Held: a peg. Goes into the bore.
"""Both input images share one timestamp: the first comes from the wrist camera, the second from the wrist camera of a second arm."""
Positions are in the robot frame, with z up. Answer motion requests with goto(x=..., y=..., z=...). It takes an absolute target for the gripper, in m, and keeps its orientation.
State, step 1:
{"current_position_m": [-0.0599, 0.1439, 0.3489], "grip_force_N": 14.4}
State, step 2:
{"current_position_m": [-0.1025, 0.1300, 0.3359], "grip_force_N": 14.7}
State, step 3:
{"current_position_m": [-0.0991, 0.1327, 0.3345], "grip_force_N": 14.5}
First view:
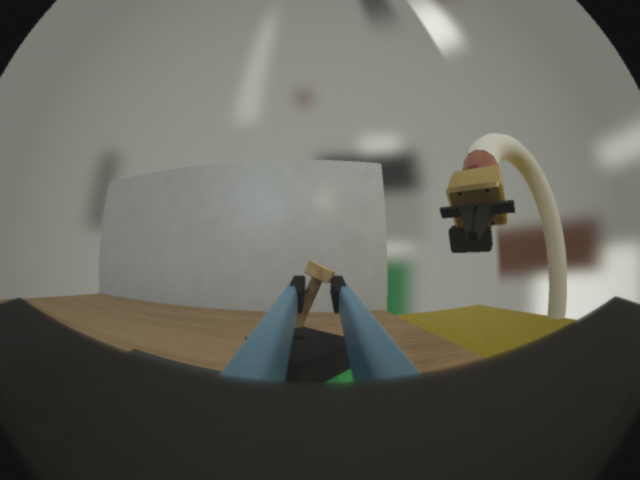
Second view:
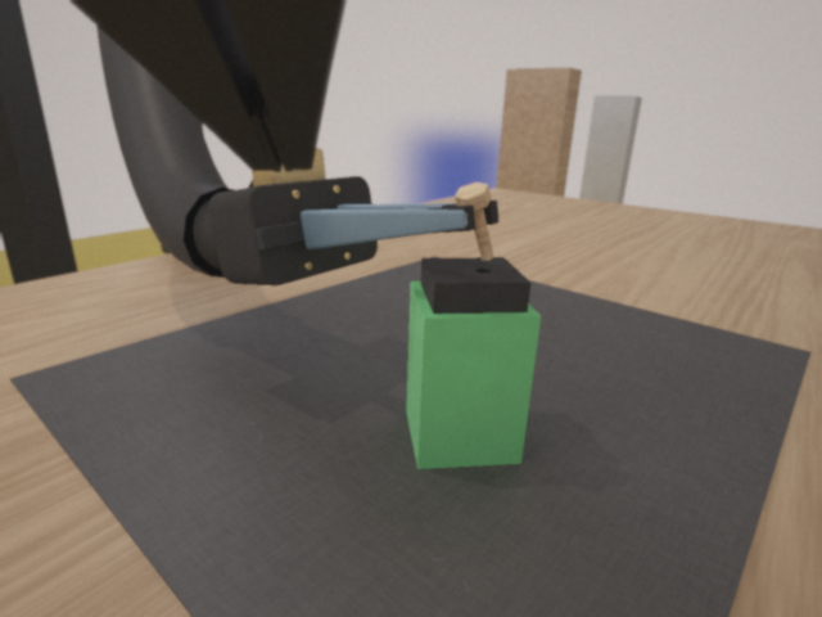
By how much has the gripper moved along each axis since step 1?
[-0.0392, -0.0112, -0.0144]

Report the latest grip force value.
14.5 N

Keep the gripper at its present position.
goto(x=-0.0991, y=0.1327, z=0.3345)
